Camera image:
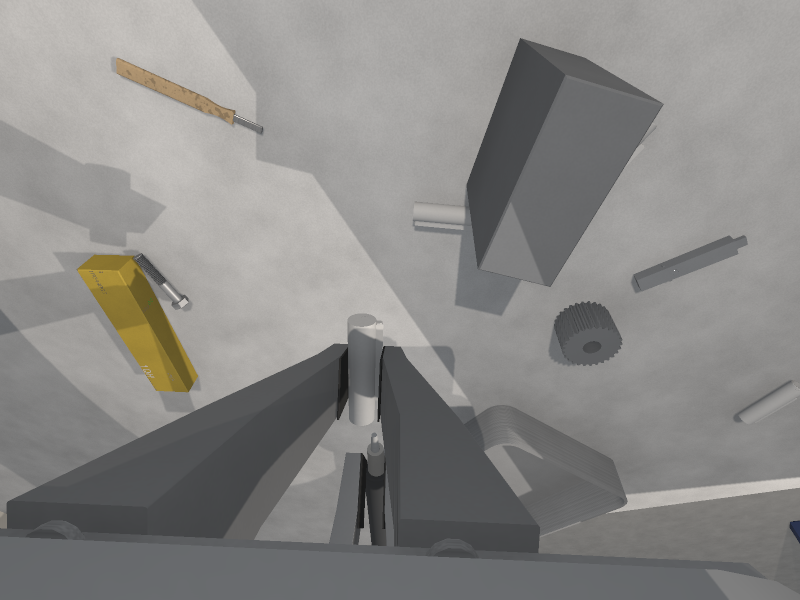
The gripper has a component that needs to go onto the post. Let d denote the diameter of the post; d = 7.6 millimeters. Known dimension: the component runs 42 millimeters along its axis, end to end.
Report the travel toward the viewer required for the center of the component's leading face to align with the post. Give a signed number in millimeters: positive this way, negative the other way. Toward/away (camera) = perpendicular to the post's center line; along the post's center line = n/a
-0.4

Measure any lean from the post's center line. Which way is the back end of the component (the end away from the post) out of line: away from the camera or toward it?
Away from the camera

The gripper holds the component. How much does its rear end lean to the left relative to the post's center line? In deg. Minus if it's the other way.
-4
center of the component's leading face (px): (361, 417)
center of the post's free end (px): (374, 434)
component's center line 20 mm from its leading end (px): (361, 374)
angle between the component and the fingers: 69 degrees
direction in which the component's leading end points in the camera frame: [-0.04, 0.91, 0.42]
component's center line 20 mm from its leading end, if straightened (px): (358, 379)
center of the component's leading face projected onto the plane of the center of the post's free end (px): (363, 437)
